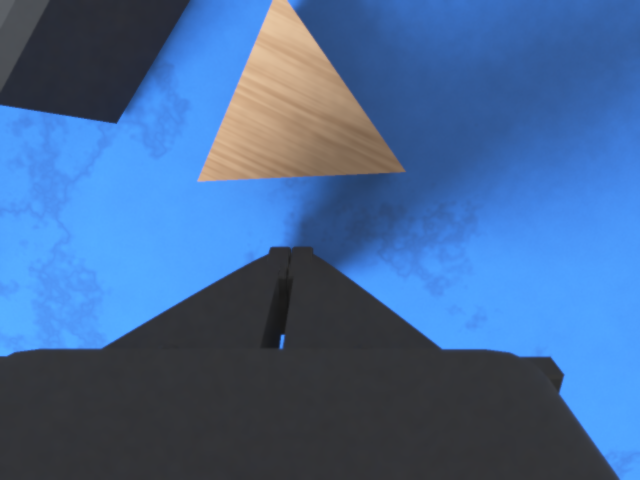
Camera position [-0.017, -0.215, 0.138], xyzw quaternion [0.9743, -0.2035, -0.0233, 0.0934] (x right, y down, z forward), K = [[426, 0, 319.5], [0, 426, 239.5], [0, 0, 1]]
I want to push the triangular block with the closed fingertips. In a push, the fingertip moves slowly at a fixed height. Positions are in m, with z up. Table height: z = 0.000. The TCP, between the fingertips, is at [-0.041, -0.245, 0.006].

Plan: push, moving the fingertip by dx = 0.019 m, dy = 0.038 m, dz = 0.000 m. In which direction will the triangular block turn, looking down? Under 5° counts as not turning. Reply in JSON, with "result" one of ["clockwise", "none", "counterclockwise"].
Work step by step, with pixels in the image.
The push goes from [292, 273] to [296, 139].
In the image, it goes mostly up.
The center of mass is at [296, 120].
The push's line passes through the center of mass.
Pushing up, through the center of mass, slides it with almost no turn.
Answer: {"result": "none"}

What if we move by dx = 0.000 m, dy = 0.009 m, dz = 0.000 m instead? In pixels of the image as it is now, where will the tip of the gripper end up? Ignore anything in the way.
[280, 247]
